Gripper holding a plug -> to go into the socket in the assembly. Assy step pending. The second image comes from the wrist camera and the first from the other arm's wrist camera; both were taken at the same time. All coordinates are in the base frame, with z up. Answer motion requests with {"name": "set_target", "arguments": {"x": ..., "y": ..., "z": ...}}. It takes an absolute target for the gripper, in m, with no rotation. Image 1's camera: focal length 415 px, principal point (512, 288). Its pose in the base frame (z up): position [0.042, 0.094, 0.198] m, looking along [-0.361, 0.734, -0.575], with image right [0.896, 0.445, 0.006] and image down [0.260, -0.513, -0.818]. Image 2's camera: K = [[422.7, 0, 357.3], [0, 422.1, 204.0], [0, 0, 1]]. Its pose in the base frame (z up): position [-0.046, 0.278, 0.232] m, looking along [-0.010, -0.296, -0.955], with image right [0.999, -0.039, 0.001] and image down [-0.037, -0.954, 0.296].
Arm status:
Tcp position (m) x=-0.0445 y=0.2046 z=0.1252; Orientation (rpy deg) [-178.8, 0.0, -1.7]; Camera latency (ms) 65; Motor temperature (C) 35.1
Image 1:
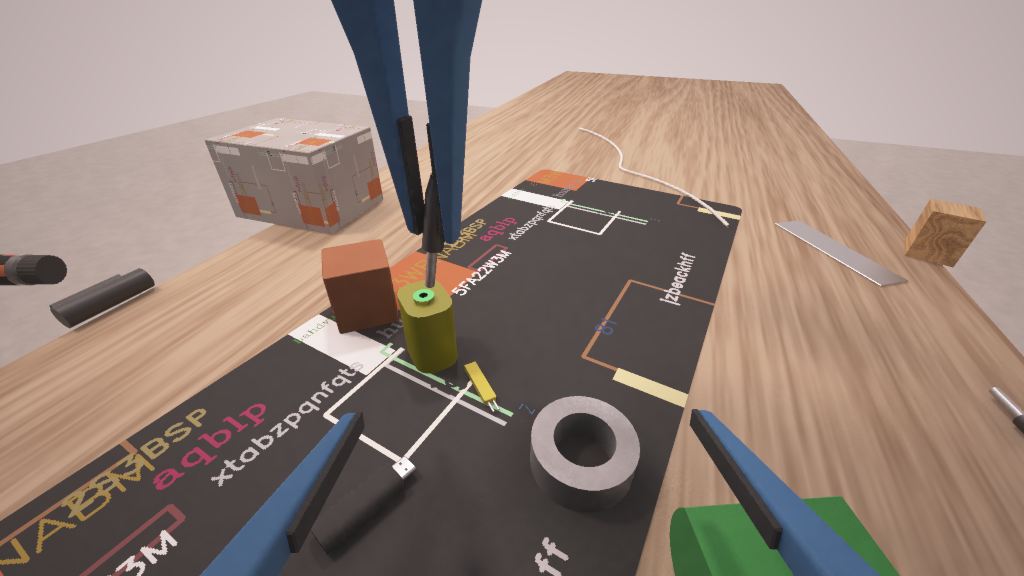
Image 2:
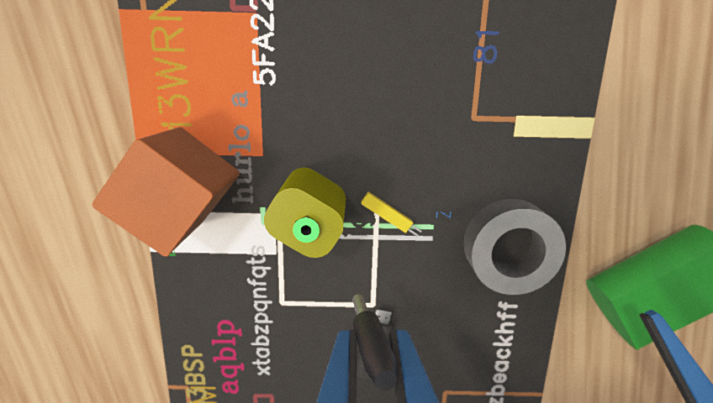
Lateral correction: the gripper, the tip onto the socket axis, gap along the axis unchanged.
{"name": "set_target", "arguments": {"x": -0.0638, "y": 0.2223, "z": 0.1252}}

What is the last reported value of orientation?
[-178.8, 0.0, -1.7]
